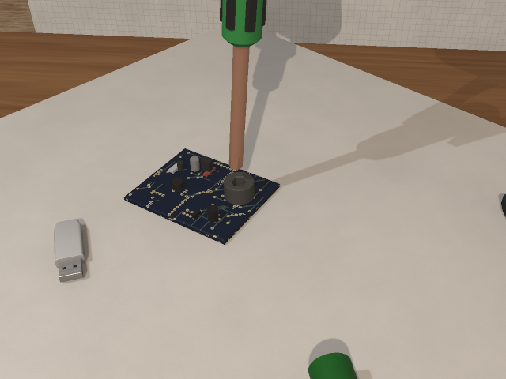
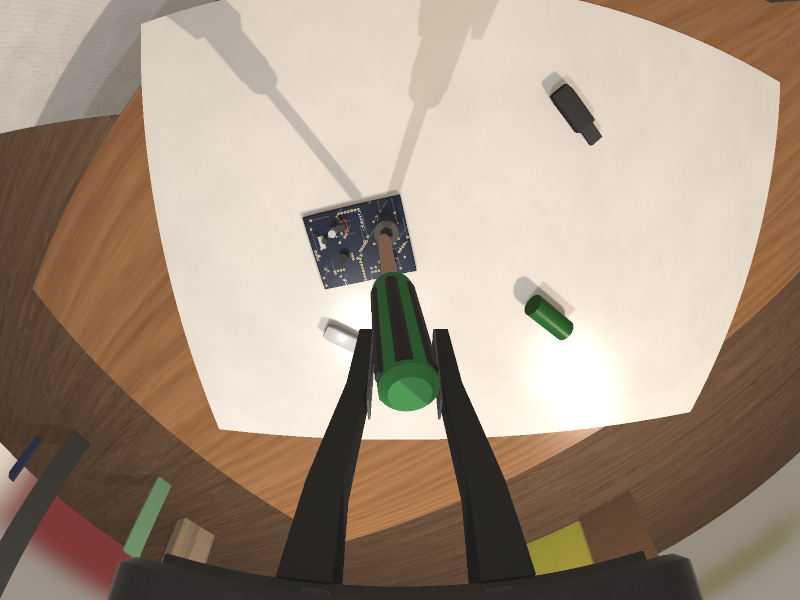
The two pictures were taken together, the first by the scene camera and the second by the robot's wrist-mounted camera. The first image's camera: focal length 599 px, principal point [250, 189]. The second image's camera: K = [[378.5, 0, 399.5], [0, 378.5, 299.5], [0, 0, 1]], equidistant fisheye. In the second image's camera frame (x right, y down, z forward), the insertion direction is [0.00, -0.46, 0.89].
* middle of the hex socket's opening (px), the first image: [238, 180]
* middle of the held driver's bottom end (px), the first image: [235, 166]
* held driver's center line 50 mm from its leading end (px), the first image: [239, 94]
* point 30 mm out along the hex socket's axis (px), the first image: [237, 139]
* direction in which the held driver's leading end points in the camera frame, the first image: [-0.05, 0.74, 0.67]
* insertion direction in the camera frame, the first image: [0.02, 0.78, 0.63]
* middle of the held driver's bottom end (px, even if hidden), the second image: [383, 239]
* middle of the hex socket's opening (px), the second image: [386, 233]
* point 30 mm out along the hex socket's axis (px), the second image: [384, 246]
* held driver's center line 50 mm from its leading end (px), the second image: [388, 265]
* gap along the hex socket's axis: 10.7 mm
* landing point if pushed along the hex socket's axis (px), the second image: [384, 234]
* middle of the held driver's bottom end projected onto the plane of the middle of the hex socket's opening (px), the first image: [236, 180]

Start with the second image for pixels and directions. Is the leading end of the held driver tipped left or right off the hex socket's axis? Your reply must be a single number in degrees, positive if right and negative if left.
-5

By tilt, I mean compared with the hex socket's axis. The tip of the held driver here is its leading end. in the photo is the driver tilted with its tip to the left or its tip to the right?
left

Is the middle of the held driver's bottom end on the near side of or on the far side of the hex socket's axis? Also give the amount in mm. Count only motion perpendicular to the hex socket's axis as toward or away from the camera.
far side, 1.1 mm

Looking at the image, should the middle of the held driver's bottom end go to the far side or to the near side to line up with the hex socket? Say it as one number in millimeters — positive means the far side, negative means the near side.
-1.1

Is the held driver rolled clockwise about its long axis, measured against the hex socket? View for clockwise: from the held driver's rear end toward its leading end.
yes

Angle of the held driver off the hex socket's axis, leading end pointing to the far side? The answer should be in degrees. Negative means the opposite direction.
1

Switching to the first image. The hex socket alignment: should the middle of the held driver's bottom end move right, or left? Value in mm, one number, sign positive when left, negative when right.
-1.5

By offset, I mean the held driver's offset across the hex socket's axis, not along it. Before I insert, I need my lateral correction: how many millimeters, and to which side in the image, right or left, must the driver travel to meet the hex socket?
1.5 mm, right
